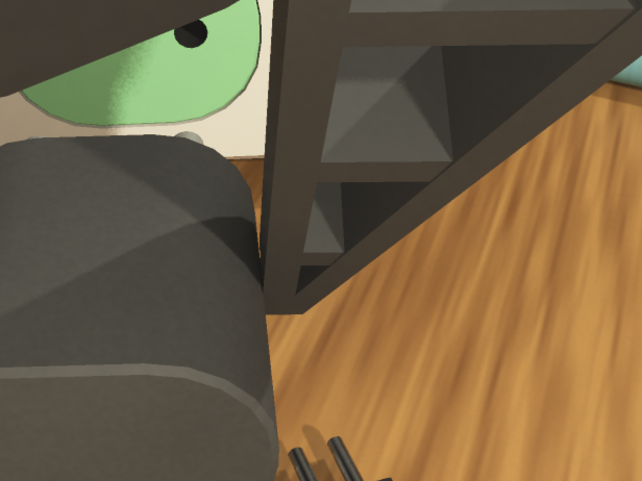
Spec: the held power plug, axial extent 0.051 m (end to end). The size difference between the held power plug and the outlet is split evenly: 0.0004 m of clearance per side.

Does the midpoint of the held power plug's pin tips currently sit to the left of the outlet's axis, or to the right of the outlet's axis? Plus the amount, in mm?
right, 0.3 mm
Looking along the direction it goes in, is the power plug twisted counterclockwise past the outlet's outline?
No.
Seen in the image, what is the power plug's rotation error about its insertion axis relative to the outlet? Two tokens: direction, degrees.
clockwise 2.0
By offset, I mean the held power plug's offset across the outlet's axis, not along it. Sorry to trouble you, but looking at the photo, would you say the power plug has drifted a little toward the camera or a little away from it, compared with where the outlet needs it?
away
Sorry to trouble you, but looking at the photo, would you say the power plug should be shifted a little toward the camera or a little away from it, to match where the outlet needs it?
toward
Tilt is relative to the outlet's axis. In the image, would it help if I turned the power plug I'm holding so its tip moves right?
Yes
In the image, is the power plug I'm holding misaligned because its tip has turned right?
No
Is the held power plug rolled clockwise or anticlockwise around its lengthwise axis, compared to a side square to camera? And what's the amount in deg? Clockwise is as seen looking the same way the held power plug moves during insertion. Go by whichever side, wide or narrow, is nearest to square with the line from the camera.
anticlockwise, 9.3°
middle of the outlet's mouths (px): (127, 36)
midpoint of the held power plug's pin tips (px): (112, 145)
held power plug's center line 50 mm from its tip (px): (81, 461)
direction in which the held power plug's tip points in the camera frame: [-0.01, -0.62, 0.78]
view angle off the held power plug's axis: 33.7°
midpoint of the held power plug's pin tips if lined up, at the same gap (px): (111, 136)
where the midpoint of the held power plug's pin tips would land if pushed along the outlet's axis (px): (128, 44)
